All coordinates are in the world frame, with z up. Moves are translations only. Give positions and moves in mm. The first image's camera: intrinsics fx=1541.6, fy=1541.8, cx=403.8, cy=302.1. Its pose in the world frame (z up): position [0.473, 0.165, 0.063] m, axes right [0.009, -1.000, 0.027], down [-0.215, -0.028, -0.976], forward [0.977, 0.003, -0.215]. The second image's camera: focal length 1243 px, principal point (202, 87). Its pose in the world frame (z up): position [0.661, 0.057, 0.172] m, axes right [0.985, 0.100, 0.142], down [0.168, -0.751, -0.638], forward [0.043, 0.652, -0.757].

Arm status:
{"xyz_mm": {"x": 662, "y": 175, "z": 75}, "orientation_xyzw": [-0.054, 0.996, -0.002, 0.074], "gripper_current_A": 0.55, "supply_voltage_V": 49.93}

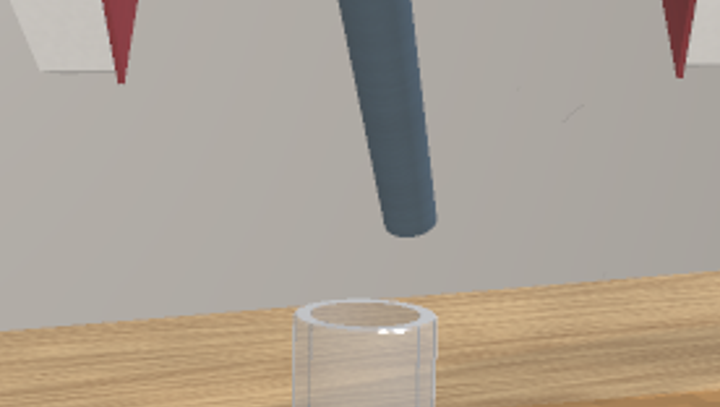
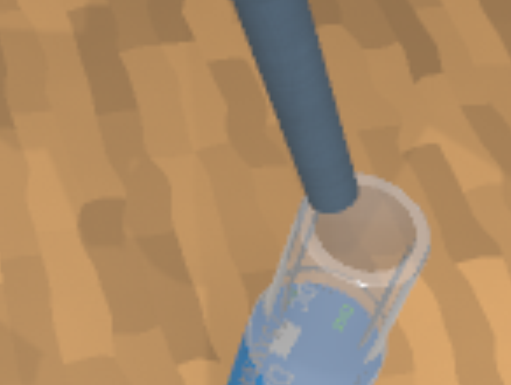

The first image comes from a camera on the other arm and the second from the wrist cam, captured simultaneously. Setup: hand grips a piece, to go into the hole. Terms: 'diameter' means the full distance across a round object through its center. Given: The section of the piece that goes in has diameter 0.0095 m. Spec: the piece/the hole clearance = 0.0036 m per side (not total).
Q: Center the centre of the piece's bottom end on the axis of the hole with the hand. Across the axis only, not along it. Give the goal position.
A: {"x": 670, "y": 181, "z": 75}
